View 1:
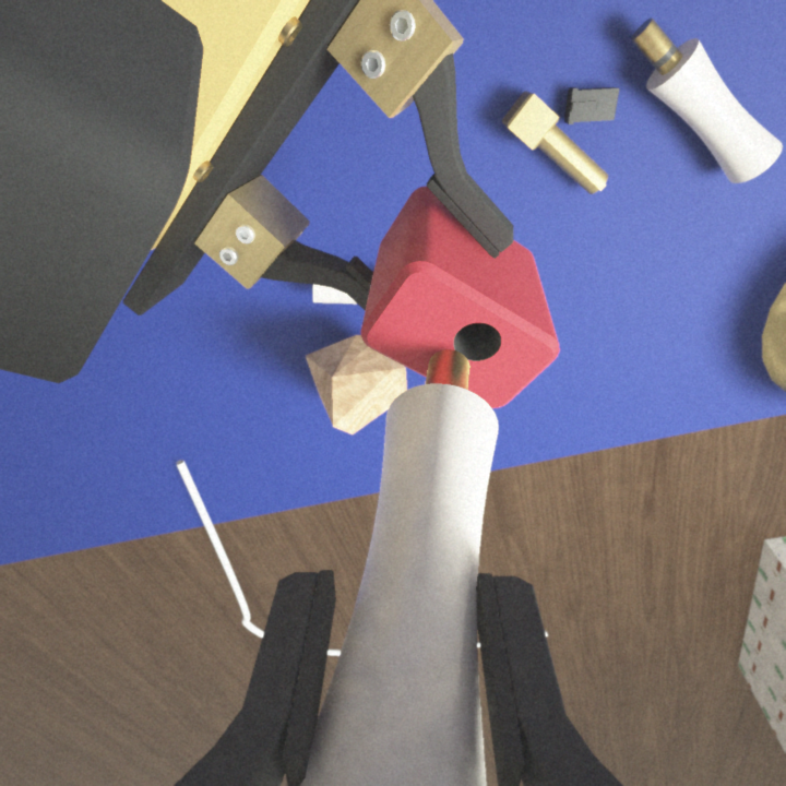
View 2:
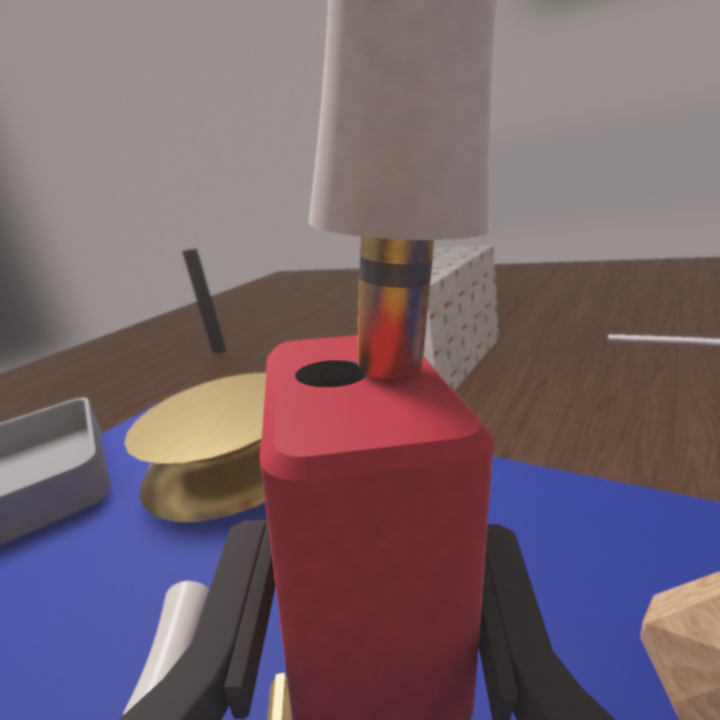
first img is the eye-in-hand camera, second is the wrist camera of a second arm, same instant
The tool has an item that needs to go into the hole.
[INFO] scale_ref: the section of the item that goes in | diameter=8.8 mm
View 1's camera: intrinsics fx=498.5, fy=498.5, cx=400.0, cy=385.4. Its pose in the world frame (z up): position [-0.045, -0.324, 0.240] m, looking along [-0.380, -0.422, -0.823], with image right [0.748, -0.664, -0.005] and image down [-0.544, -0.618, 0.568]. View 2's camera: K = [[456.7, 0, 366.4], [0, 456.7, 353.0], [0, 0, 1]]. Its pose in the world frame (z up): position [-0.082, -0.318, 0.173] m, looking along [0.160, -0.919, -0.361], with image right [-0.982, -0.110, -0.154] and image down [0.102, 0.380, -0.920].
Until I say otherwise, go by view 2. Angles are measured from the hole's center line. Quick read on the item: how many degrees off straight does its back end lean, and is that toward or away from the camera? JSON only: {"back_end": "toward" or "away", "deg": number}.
{"back_end": "toward", "deg": 4}

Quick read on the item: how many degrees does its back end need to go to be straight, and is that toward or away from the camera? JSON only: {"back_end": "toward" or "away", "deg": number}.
{"back_end": "away", "deg": 4}

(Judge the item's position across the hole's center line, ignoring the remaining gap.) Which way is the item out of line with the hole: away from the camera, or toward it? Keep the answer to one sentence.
It is out of line toward the camera.

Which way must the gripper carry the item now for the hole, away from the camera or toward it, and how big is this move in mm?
Away from the camera, 1 mm.

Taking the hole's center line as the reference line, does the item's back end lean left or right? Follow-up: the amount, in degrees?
right, 4 degrees

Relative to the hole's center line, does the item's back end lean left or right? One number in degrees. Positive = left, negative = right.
-4

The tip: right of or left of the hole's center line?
right

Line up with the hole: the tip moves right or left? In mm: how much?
left, 8 mm

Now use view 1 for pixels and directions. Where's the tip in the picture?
(449, 365)

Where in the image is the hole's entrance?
(477, 342)

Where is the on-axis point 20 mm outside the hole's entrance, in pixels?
(482, 408)

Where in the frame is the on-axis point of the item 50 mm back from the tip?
(419, 584)

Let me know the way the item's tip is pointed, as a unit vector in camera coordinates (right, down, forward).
[0.16, -0.65, 0.74]

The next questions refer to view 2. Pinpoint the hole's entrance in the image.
(331, 372)

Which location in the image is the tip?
(389, 365)

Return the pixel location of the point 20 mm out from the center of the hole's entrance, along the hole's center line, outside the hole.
(322, 219)

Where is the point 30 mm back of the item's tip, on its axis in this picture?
(404, 114)

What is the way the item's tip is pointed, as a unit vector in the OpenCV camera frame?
[-0.03, 0.92, 0.40]

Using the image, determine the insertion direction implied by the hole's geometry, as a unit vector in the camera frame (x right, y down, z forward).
[0.03, 0.94, 0.34]

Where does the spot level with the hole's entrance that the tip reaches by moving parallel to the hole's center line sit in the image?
(389, 372)

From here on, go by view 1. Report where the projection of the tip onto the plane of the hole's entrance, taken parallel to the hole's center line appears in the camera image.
(449, 362)

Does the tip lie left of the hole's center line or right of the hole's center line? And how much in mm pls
left, 6 mm

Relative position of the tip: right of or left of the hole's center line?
left
